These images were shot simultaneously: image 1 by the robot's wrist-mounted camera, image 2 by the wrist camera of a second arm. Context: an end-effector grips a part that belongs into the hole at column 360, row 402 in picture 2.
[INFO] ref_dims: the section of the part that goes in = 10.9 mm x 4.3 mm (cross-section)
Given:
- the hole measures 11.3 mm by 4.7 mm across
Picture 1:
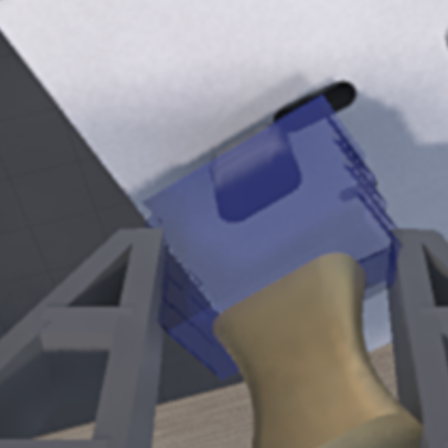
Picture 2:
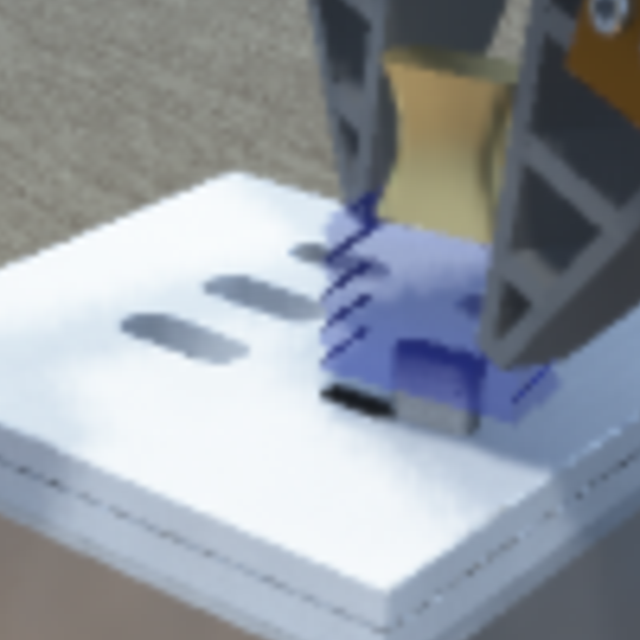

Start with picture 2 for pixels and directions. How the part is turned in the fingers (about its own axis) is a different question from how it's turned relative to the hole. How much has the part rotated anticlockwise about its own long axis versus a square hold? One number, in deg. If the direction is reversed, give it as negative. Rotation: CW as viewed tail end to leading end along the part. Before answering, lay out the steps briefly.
Across its leading end, its midline runs from (396, 408) to (476, 431)
Square in the fingers, that would run from (411, 401) to (460, 438)
So it's rolled about 30° anticlockwise
So: 30

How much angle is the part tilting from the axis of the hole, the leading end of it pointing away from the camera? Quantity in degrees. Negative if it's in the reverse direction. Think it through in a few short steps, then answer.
If it were straight, the part would be seen about 63° from end-on
It's seen about 63° from end-on
Its tail end leans 63 - 63 = 0°
So: 0

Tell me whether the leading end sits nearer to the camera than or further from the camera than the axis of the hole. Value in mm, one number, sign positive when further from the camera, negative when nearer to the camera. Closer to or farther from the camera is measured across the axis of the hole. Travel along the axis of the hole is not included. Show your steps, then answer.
Picture 2: leading end at (435, 420), hole at (360, 402)
Picture 1: leading end at (247, 149), hole at (315, 107)
Let g be the gap along the axis, d the offset away from picture 2's camera, and s the offset to the right in picture 2
s ≈ 8.7 mm
In picture 2 it looks -1.6 mm out along the axis: 0.89 g + 0.45 d - 0.01 s = -1.6
In picture 1 it looks -9.8 mm across the axis (right is positive): 0.62 d - 0.78 s = -9.8
Solving: g = 0.8 mm, d = -4.9 mm
So: -4.9

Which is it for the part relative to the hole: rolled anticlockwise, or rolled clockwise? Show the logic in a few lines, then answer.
Across its leading end, its midline runs from (396, 408) to (476, 431)
Matched to the hole, that would run from (398, 406) to (473, 433)
So it's rolled about 7° anticlockwise
So: Anticlockwise
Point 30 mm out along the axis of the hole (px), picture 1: (389, 294)
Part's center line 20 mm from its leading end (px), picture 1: (280, 269)
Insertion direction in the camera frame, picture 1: [-0.20, -0.53, 0.82]
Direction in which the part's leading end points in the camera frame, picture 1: [-0.20, -0.53, 0.82]
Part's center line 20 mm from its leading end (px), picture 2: (445, 259)
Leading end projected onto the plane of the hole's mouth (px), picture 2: (435, 425)
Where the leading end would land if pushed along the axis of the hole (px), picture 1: (246, 145)
